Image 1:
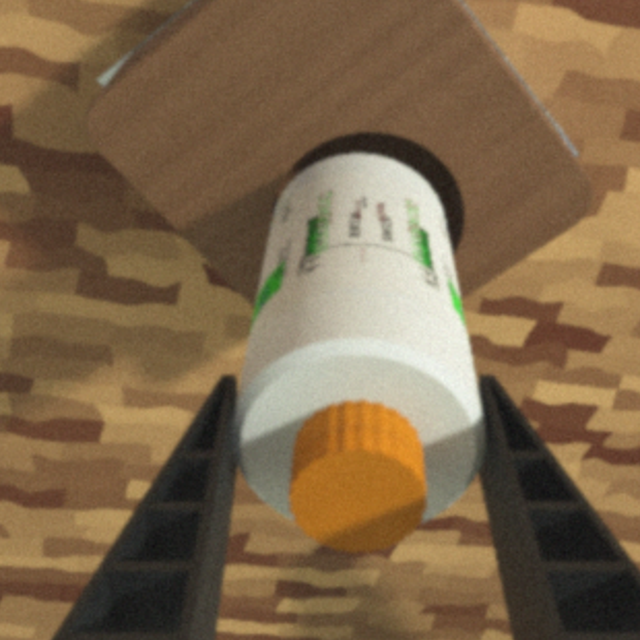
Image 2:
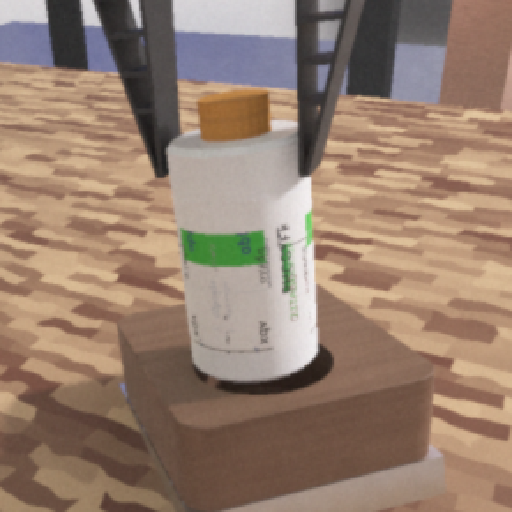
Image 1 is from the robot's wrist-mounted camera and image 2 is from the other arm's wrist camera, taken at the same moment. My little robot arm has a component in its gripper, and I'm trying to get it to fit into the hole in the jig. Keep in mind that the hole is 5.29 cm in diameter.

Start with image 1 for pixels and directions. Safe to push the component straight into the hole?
No. Move the component 2.9 mm right. Then slide it straight in.
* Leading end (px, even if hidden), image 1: [358, 229]
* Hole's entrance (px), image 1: [368, 221]
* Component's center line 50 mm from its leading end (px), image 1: [358, 342]
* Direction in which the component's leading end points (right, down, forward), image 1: [0.03, -0.40, 0.92]
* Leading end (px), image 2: [254, 355]
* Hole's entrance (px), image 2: [262, 361]
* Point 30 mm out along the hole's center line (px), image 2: [259, 287]
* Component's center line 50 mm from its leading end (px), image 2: [243, 227]
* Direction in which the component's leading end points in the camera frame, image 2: [0.14, 0.87, 0.47]
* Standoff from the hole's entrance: 2.8 mm
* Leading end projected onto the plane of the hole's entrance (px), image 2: [254, 362]
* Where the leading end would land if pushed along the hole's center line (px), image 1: [358, 224]
